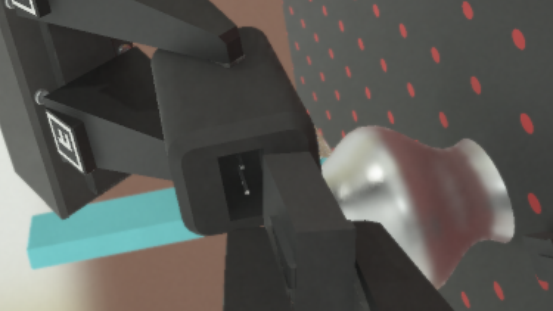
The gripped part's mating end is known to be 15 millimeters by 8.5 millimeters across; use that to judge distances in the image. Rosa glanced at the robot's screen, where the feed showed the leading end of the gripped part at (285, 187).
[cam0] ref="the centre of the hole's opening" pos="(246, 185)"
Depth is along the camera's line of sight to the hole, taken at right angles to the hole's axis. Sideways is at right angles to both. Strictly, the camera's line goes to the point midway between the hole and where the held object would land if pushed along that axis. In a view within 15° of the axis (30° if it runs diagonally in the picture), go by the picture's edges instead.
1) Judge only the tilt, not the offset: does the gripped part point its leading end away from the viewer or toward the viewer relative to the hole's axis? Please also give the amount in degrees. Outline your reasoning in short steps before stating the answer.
If it were straight, the gripped part would be seen about 42° from end-on
It's seen about 38° from end-on
Its rear end leans 42 - 38 = 4° toward the viewer, so its leading end points away from the viewer
Final answer: away, 4°
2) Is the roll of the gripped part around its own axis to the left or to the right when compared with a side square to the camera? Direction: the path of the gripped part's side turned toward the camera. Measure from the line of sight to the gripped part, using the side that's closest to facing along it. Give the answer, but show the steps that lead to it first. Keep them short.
Across its leading end, its midline runs from (262, 189) to (308, 186)
Square to the camera, that would run from (264, 196) to (307, 179)
So it's rolled about 21° to the right
Final answer: right
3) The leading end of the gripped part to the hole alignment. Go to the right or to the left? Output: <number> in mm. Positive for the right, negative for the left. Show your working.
Leading end at (285, 187), hole at (246, 185)
Gap along the axis ≈ 3.4 mm
Pushed straight in, it lands at (280, 175)
Its miss has a component of 35.5 px to the right
Scale that way ≈ 5.26 px/mm
Offset = 35.5 / 5.26 = 6.7 mm
Final answer: -6.7
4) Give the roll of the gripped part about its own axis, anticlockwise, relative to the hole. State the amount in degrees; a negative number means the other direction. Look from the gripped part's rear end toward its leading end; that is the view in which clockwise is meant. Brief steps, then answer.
Across its leading end, its midline runs from (262, 189) to (308, 186)
Matched to the hole, that would run from (263, 192) to (308, 183)
So it's rolled about 9° clockwise
Final answer: -9
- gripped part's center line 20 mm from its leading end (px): (321, 267)
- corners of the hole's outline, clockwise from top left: (217, 157), (263, 147), (274, 212), (230, 221)
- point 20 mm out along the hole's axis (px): (274, 268)
